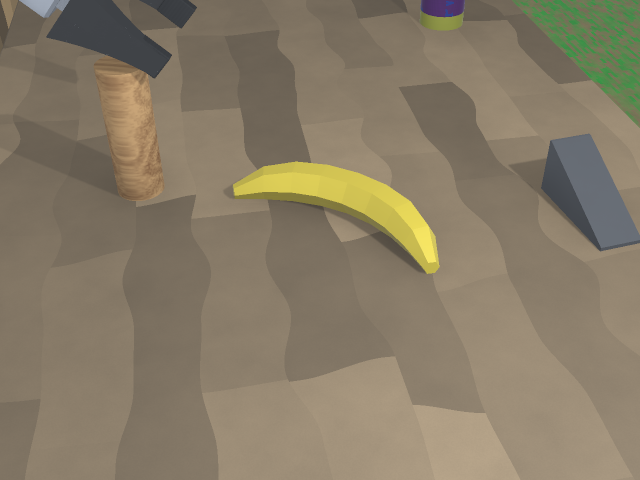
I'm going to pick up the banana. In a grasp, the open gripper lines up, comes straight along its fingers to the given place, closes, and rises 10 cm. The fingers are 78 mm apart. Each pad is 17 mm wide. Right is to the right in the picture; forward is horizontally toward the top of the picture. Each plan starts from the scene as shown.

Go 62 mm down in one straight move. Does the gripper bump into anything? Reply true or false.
true

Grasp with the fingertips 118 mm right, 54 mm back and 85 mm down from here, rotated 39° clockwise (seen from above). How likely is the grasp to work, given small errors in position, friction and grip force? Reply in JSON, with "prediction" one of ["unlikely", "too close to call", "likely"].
{"prediction": "too close to call"}

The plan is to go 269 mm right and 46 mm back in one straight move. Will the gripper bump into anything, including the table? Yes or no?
No
